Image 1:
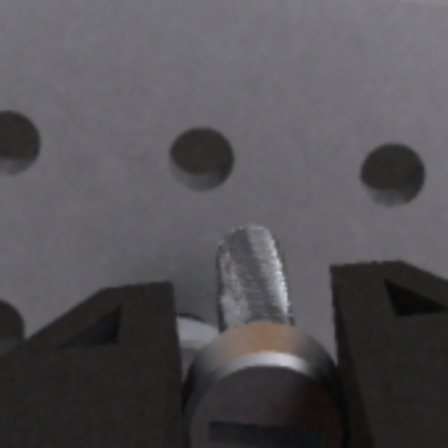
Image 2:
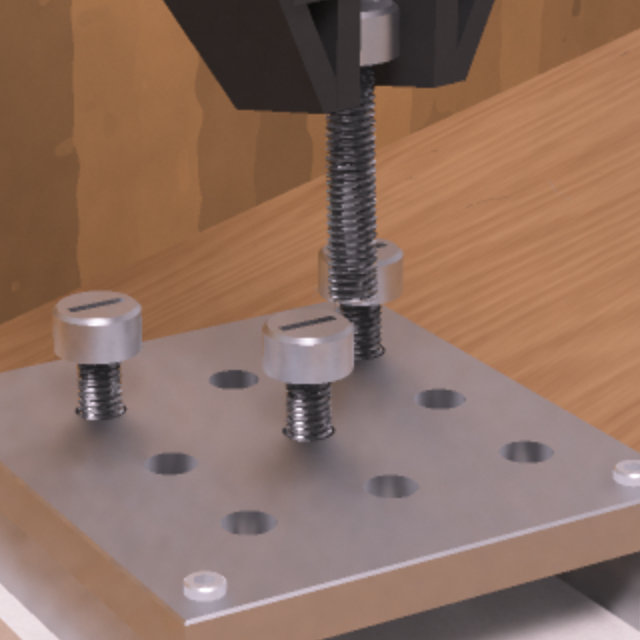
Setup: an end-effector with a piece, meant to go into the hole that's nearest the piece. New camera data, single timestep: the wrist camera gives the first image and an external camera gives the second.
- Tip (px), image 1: (249, 256)
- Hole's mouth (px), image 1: (201, 159)
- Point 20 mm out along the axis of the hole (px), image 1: (206, 213)
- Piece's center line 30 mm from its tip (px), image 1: (263, 404)
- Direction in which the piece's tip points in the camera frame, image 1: [-0.02, -0.18, 0.98]
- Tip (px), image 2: (352, 296)
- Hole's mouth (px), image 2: (390, 486)
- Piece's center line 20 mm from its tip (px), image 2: (350, 131)
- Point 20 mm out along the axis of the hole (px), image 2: (391, 332)
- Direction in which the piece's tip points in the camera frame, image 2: [0.04, 0.94, 0.34]
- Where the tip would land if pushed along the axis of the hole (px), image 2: (353, 486)
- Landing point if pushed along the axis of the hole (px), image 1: (237, 184)
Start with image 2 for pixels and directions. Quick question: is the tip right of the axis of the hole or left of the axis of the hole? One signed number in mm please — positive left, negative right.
4.6
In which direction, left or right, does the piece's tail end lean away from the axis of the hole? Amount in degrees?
Left, 0.8°
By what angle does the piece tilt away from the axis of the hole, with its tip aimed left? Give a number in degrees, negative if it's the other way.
-0.8
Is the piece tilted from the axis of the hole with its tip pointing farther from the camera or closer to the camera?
Closer
